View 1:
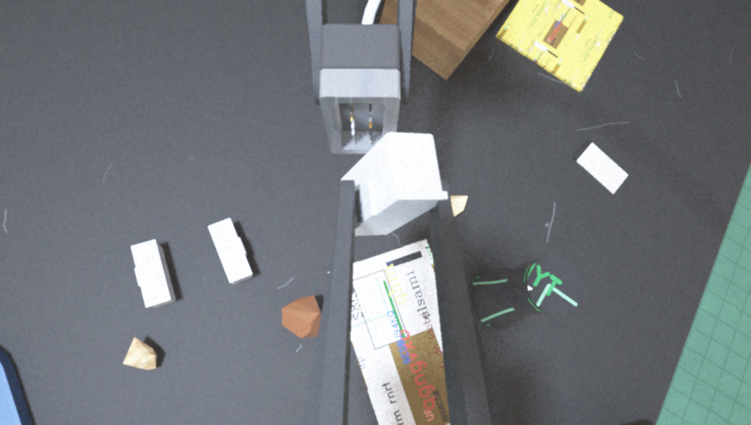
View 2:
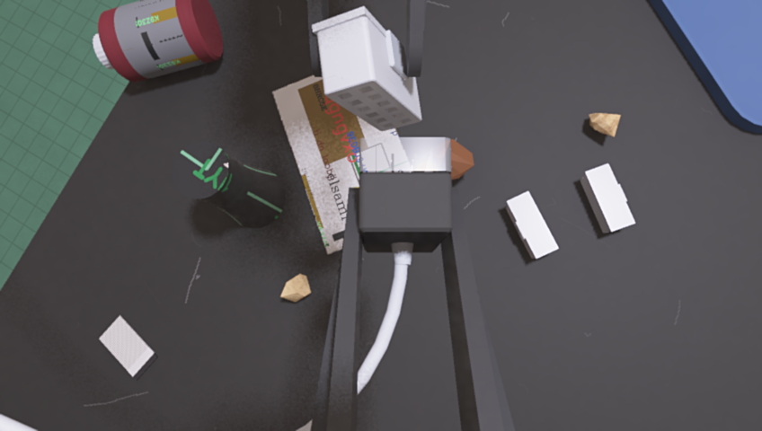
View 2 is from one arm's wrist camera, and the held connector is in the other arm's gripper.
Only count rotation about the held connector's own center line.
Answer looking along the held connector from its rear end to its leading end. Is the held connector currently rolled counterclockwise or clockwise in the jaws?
clockwise
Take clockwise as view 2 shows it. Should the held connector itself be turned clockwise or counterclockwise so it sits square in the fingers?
clockwise
